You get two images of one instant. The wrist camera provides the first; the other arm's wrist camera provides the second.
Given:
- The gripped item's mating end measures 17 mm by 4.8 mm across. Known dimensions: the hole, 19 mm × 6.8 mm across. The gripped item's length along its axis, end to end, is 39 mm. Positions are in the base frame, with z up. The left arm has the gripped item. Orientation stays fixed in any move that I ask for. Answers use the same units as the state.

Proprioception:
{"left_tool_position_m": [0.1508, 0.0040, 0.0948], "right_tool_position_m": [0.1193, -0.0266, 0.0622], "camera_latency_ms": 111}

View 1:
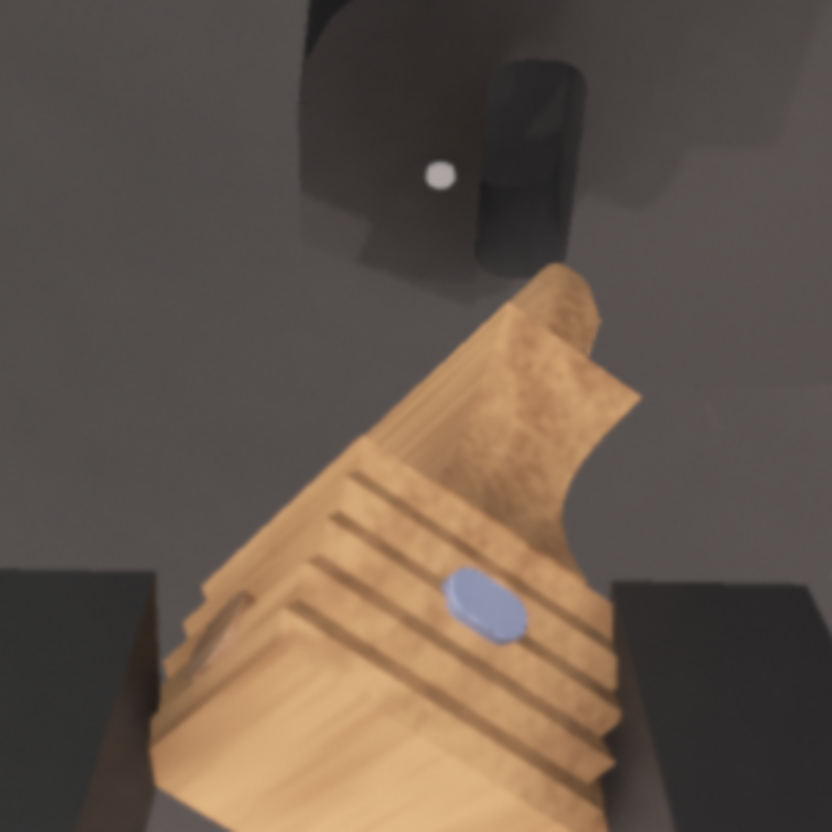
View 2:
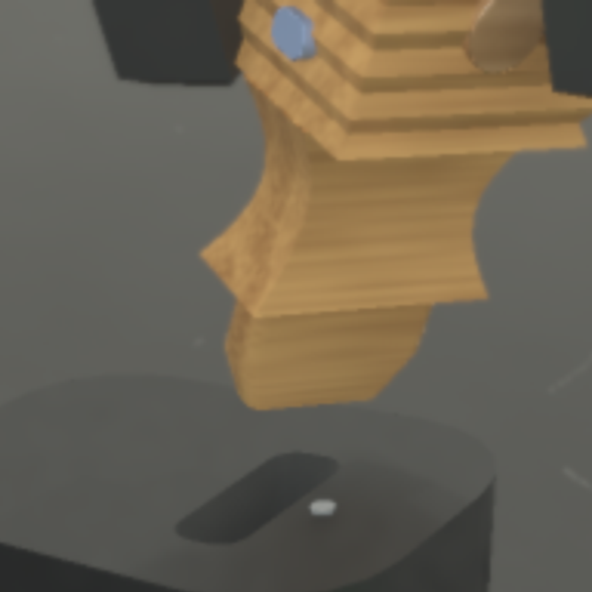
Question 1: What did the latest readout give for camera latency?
111 ms
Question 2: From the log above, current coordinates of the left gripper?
[0.1508, 0.0040, 0.0948]
